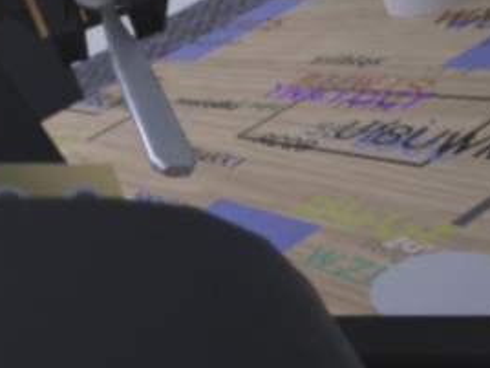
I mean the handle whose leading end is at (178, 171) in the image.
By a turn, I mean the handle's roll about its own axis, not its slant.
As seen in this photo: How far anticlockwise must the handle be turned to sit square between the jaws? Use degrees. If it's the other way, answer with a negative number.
19

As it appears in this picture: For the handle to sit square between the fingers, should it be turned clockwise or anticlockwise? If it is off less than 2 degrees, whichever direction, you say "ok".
anticlockwise

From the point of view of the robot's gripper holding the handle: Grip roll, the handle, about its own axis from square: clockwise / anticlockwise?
anticlockwise
